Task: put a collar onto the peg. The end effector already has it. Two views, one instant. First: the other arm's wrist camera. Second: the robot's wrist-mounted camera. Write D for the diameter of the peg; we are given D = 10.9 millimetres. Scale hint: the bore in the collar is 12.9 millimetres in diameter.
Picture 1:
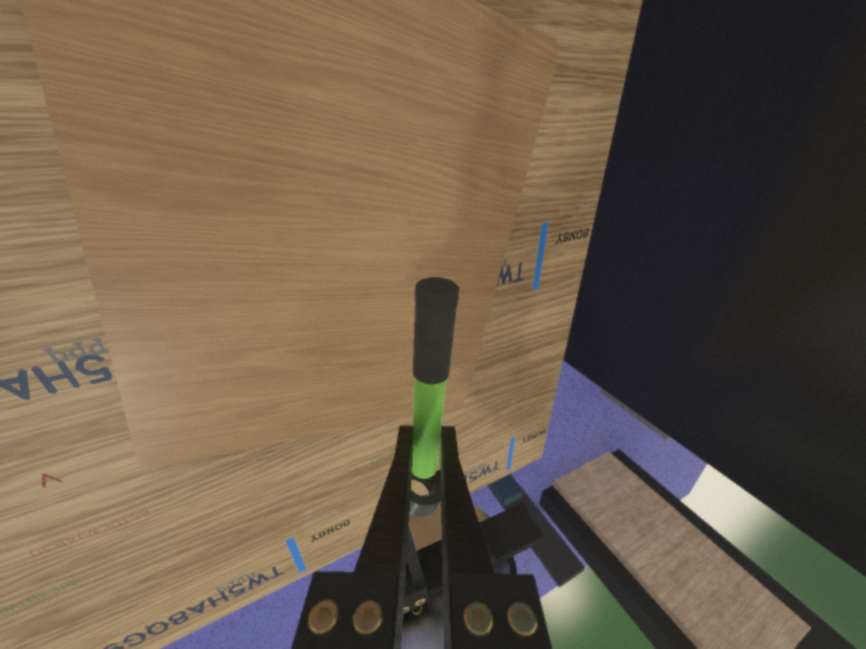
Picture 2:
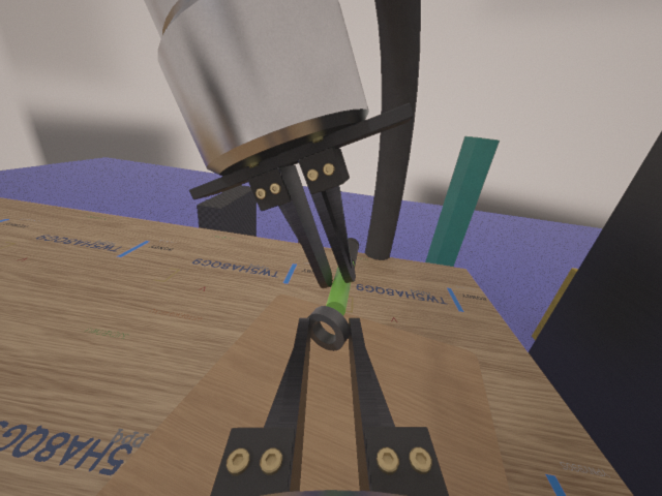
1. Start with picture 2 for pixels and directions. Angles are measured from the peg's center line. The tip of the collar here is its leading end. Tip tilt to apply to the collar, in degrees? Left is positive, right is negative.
+20°
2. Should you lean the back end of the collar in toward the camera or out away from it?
toward
